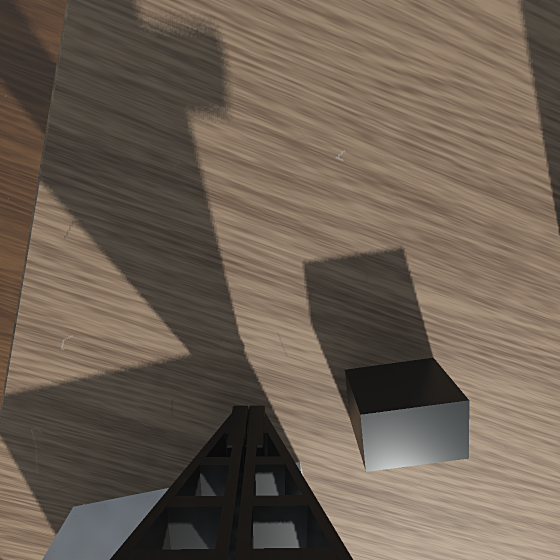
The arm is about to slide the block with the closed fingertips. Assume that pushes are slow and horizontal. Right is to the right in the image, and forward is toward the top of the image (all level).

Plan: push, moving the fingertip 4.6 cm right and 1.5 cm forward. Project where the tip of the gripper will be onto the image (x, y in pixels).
(361, 394)

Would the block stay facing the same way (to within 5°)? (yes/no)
no

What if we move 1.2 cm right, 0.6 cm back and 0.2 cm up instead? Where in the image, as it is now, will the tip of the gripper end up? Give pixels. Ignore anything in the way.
(277, 442)

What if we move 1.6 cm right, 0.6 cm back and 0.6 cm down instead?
(287, 427)
